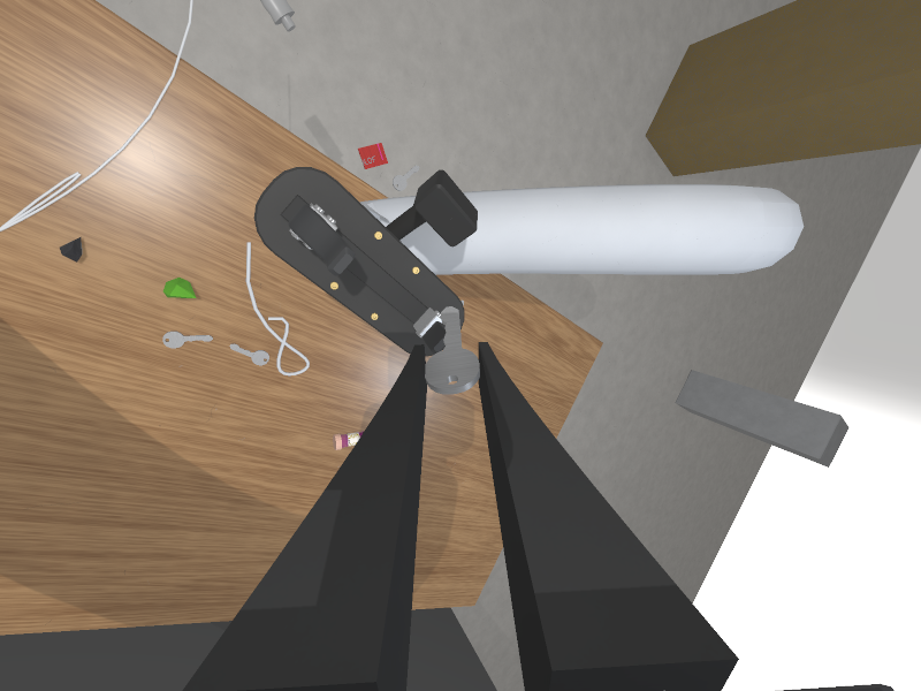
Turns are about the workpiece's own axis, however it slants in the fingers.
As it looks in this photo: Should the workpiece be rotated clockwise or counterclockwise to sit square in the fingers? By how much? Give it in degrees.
7.7 degrees clockwise
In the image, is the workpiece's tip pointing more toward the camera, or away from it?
Away
